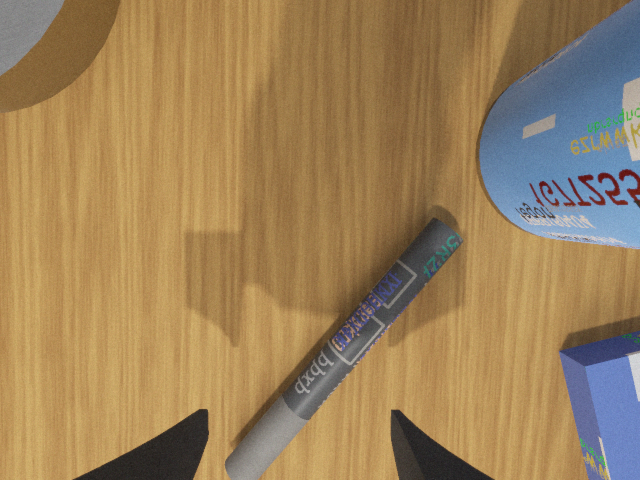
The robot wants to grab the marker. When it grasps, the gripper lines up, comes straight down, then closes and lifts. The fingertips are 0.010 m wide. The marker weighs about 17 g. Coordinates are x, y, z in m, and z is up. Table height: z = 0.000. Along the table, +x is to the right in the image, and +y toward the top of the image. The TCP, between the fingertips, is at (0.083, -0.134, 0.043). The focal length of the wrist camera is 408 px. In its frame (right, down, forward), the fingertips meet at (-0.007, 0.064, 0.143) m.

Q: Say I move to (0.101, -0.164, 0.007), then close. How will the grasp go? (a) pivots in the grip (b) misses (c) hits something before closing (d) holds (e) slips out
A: c

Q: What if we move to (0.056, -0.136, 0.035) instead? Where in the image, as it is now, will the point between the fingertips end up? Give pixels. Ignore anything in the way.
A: (228, 417)

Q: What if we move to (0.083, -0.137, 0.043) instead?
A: (299, 433)

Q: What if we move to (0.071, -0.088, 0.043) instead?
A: (261, 293)

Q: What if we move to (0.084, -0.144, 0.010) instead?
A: (305, 407)
